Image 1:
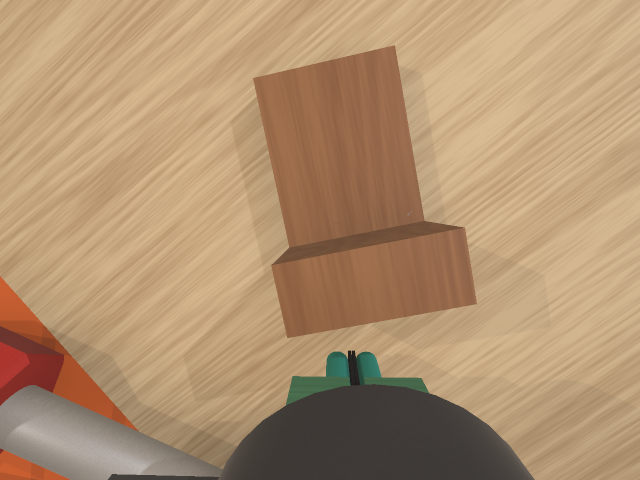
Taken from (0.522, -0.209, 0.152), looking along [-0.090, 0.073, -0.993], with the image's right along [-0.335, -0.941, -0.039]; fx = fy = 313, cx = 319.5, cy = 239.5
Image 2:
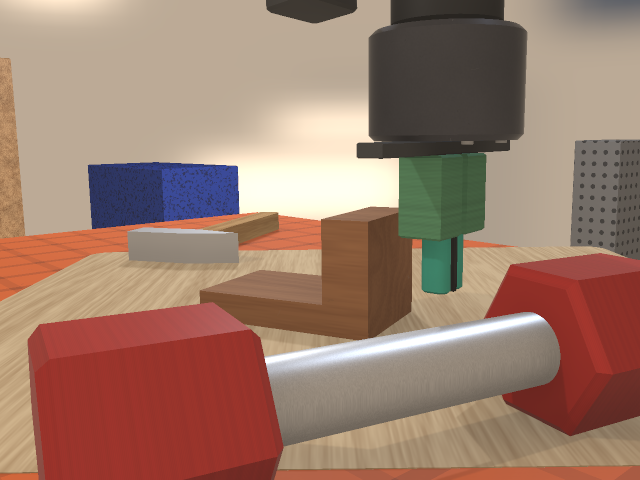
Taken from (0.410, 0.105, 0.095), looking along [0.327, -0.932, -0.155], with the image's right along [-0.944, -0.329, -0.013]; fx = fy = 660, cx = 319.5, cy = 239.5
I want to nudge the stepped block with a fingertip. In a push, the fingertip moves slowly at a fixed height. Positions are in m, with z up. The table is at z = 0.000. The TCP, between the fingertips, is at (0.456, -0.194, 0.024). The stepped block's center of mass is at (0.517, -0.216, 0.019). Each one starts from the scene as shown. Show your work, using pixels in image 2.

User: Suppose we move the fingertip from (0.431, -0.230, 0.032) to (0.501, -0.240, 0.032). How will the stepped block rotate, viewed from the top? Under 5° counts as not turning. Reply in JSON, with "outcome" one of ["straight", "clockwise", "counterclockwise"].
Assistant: Center of mass: (331, 282)
Path: (503, 261) to (372, 251)
Looking along the push, its line passes 0.026 m right of the center of mass.
Pushing on the right turns it counterclockwise.
Answer: {"outcome": "counterclockwise"}

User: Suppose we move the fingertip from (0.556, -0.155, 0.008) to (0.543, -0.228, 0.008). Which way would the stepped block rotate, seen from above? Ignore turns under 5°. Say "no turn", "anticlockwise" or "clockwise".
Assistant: Center of mass: (331, 282)
Path: (208, 328) to (293, 294)
Looking along the push, its line passes 0.028 m left of the center of mass.
Pushing on the left turns it clockwise.
Answer: clockwise

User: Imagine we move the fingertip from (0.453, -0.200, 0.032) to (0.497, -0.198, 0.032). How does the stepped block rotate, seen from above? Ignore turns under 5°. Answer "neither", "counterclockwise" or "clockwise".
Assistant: Center of mass: (331, 282)
Path: (449, 271) to (358, 267)
Looking along the push, its line passes 0.018 m left of the center of mass.
Pushing on the left turns it clockwise.
Answer: clockwise

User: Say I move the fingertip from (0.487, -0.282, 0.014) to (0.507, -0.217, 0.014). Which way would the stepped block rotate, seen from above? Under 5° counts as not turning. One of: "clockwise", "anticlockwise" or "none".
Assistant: Center of mass: (331, 282)
Path: (412, 270) to (349, 292)
Looking along the push, its line passes 0.009 m left of the center of mass.
Pushing on the left turns it clockwise.
Answer: clockwise

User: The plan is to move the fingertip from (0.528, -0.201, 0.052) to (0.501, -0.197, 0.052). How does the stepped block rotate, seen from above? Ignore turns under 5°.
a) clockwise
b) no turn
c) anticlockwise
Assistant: Center of mass: (331, 282)
Path: (300, 222) to (349, 225)
Looking along the push, its line passes 0.016 m right of the center of mass.
Pushing on the right turns it counterclockwise.
Answer: c

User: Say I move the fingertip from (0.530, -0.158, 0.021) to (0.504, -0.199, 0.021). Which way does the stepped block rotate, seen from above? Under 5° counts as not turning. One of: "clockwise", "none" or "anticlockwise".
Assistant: Center of mass: (331, 282)
Path: (262, 304) to (345, 288)
Looking along the push, its line passes 0.020 m right of the center of mass.
Pushing on the right turns it counterclockwise.
Answer: anticlockwise
